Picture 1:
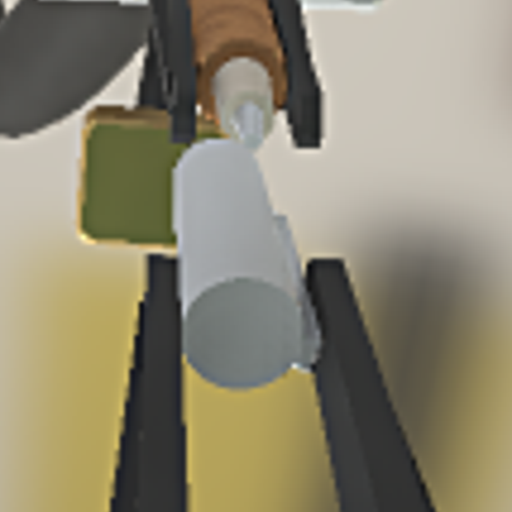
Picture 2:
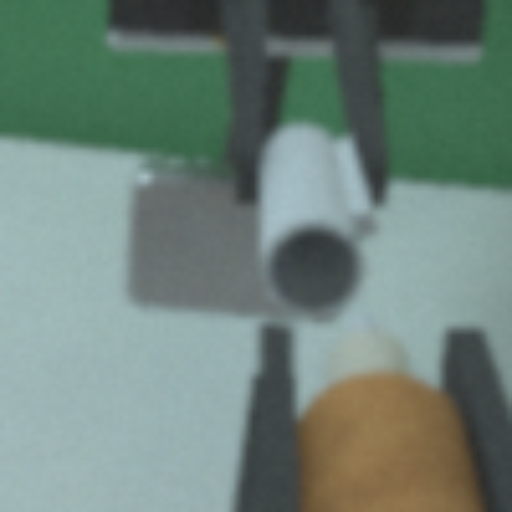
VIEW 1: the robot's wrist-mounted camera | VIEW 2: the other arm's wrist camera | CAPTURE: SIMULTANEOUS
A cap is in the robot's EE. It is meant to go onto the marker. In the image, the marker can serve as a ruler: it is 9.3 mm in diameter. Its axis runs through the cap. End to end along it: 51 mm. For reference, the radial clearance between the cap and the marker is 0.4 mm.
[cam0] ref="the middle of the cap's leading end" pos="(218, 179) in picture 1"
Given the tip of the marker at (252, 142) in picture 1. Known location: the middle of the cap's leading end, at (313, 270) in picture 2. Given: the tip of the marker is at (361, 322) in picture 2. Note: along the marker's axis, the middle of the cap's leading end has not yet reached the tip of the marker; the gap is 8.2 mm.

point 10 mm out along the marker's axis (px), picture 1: (257, 169)
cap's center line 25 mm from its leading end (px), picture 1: (228, 243)
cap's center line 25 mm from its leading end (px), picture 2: (306, 210)
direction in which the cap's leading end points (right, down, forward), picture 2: [0.03, 0.08, -1.00]
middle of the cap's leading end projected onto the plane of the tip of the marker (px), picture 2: (315, 302)
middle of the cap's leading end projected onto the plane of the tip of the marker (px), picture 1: (215, 156)
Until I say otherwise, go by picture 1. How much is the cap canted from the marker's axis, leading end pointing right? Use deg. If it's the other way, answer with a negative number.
-1.0
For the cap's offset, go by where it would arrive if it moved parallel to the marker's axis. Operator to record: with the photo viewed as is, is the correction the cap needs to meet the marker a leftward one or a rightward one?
Rightward
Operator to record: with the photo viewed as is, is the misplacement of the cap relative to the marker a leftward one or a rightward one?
Leftward
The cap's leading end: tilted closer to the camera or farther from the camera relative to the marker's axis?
farther
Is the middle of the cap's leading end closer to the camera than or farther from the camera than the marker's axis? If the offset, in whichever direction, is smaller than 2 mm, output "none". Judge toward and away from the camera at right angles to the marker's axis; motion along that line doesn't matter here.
none
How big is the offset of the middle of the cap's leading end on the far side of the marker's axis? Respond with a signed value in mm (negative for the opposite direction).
1
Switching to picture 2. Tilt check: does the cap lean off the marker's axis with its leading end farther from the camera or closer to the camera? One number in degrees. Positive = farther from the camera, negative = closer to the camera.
-6.1
